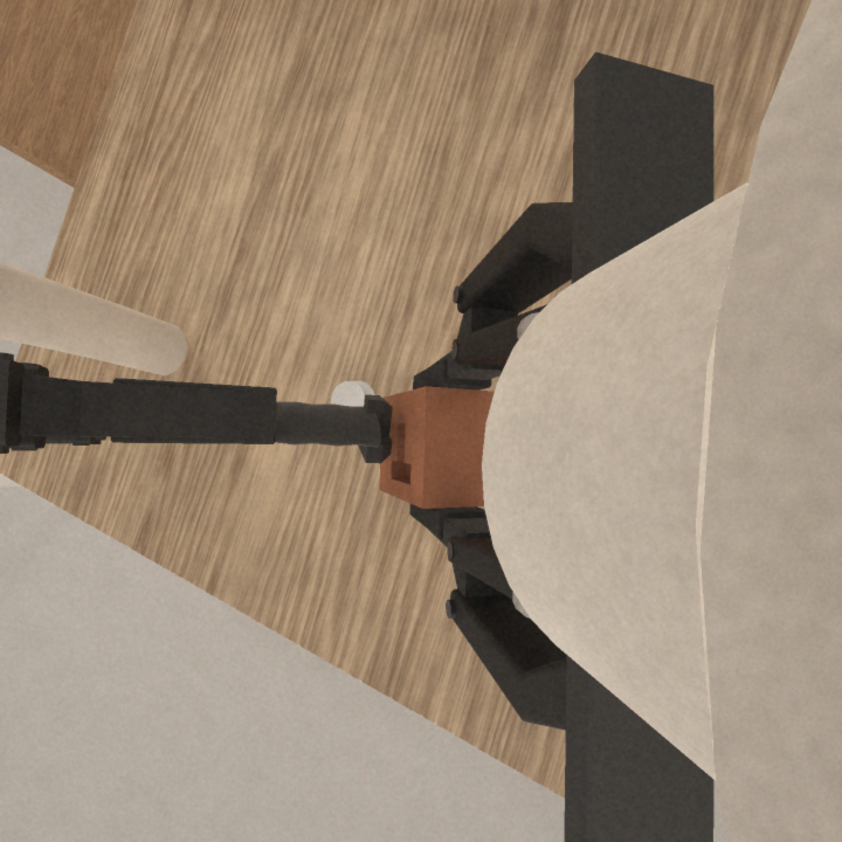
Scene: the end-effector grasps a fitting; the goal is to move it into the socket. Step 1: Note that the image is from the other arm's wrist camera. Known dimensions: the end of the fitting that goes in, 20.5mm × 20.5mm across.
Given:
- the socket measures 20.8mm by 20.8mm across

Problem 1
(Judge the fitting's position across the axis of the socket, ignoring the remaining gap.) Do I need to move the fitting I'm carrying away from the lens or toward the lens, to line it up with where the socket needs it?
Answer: I need to move it toward the lens.
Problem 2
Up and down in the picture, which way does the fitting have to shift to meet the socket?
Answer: Down
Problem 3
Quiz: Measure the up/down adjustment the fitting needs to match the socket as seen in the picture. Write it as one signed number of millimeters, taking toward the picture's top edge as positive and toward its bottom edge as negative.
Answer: -9.2 mm
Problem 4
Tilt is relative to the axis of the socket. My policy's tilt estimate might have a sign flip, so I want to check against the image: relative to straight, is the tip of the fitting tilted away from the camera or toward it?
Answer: The tip is tilted toward the camera.
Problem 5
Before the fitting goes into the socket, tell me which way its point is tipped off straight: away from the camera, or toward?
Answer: Toward
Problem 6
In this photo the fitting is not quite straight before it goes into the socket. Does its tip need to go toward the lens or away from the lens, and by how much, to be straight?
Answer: Away from the lens, 4°
